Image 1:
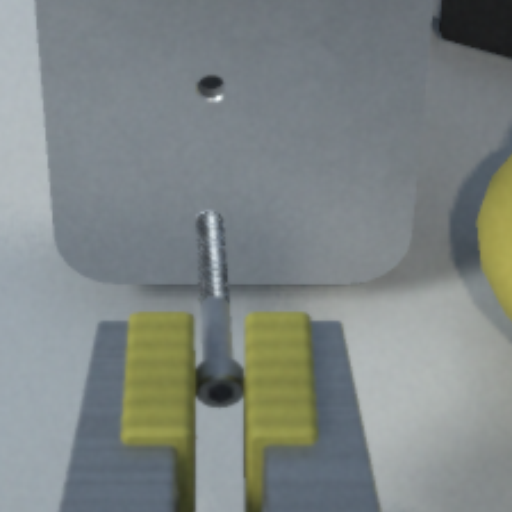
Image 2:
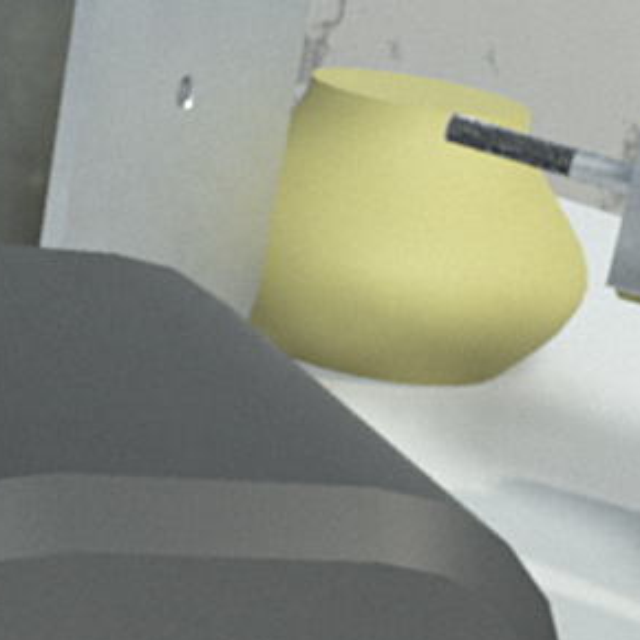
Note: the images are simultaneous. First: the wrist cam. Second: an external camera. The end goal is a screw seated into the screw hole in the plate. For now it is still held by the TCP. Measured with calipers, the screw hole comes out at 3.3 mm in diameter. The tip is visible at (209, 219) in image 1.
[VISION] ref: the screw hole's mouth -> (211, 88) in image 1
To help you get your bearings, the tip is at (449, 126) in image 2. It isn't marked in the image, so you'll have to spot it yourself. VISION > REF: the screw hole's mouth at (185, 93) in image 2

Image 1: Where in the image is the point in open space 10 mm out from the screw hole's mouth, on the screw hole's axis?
(211, 137)

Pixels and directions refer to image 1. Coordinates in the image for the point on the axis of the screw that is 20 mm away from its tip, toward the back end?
(218, 360)

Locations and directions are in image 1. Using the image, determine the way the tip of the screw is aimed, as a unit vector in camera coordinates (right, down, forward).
[-0.05, -0.64, 0.76]

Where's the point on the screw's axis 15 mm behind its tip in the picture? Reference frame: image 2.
(597, 170)

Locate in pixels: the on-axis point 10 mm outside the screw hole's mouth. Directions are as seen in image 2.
(271, 114)

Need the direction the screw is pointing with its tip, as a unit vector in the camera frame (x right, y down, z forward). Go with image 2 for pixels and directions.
[-0.86, -0.34, 0.38]

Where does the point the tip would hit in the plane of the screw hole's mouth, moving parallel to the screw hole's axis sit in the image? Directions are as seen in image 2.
(190, 63)

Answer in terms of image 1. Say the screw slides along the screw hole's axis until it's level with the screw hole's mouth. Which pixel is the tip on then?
(210, 67)

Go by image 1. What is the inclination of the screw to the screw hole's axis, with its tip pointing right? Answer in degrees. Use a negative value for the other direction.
-3

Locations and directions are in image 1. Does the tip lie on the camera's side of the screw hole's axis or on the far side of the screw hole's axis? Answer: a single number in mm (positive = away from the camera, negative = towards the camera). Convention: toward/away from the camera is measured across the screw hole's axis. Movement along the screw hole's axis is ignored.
-3.0

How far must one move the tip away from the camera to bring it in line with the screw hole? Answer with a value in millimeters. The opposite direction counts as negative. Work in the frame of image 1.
+3.0

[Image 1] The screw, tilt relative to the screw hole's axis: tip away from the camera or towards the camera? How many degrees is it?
towards, 3 degrees

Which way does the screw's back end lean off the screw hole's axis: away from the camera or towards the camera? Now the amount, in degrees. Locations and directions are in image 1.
away, 3 degrees
